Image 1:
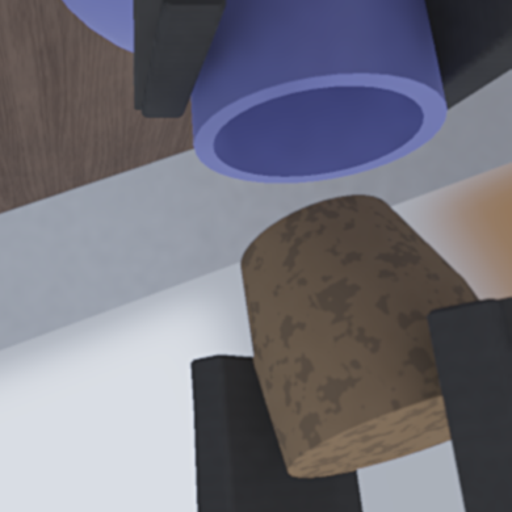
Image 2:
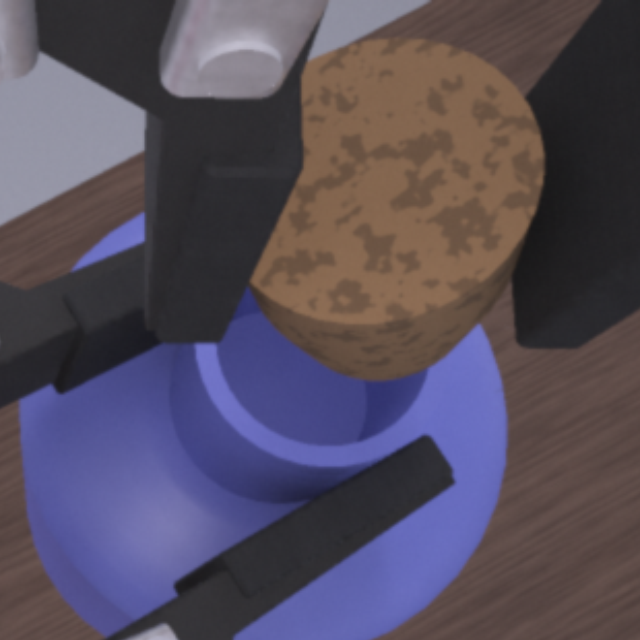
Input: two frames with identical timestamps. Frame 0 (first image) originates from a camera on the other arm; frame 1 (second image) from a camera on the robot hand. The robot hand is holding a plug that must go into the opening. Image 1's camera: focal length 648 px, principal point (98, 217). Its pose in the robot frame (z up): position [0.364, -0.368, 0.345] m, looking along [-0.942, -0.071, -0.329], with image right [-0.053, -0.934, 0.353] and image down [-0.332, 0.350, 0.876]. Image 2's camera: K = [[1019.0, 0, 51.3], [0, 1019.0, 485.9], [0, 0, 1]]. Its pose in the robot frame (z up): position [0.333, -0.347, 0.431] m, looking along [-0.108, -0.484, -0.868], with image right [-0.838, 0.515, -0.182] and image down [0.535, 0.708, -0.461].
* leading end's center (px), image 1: (314, 243)
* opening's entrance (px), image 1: (313, 137)
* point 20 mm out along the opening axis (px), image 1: (331, 272)
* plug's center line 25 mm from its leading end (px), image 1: (400, 414)
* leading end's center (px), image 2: (381, 293)
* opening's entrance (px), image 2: (323, 341)
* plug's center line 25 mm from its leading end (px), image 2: (372, 190)
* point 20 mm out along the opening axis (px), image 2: (370, 284)
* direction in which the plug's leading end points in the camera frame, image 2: [0.33, 0.23, 0.92]
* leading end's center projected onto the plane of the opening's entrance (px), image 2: (344, 335)
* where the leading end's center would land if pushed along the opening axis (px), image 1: (302, 146)
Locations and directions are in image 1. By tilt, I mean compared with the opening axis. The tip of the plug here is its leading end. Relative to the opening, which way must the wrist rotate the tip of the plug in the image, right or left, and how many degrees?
Right, 17 degrees
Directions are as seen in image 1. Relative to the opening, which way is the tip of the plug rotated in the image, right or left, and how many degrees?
Left, 17 degrees
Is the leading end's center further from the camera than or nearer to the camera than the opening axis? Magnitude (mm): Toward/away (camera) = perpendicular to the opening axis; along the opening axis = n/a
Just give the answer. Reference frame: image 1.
further, 2.5 mm
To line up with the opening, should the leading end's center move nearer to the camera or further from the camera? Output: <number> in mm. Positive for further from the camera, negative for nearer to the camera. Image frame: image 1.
-2.5
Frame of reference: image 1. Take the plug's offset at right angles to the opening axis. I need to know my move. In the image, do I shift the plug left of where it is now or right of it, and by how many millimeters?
Right of it, 1.7 mm
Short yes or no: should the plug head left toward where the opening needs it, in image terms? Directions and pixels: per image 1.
No
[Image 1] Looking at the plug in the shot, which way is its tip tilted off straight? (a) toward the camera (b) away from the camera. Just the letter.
b
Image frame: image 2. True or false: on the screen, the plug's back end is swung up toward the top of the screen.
True
